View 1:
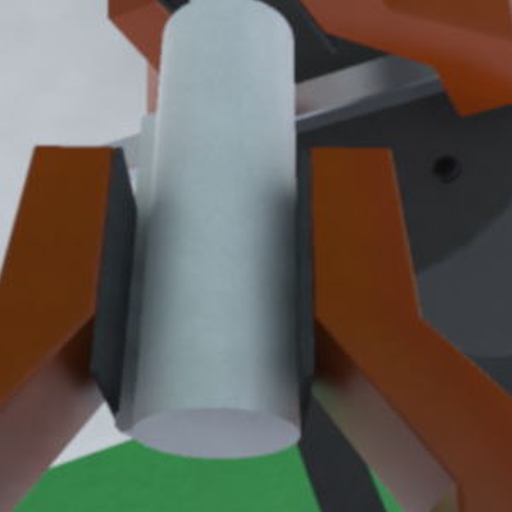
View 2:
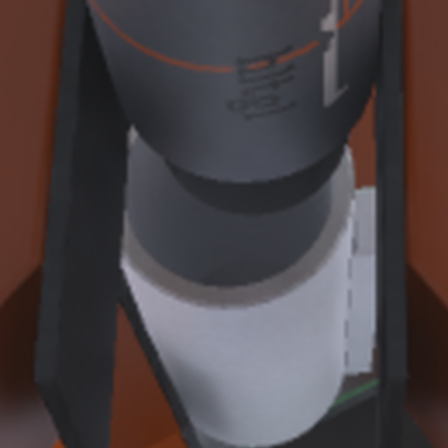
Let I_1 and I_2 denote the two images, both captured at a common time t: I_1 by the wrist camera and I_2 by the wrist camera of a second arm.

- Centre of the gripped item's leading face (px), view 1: (228, 41)
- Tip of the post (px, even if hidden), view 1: (211, 29)
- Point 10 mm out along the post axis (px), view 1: (208, 86)
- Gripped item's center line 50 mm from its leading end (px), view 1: (218, 379)
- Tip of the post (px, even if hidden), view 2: (258, 159)
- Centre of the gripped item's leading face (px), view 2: (228, 183)
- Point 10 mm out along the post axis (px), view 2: (264, 203)
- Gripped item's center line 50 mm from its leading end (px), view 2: (252, 341)
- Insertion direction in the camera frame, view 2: [0.00, -0.38, -0.92]
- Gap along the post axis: 2.1 mm
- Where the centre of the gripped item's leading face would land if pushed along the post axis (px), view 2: (226, 174)
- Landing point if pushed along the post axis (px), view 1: (228, 29)

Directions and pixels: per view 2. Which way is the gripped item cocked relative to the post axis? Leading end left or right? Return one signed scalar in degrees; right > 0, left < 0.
0

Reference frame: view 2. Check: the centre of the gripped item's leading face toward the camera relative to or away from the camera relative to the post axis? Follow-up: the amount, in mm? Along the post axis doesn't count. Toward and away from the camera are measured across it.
Toward, 0.7 mm

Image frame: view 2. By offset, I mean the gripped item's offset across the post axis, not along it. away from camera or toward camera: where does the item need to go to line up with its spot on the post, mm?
away from camera, 0.7 mm

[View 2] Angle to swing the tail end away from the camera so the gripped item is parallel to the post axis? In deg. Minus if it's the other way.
-1

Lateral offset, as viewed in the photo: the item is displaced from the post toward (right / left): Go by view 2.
Left

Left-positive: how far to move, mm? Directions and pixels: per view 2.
-2.4 mm
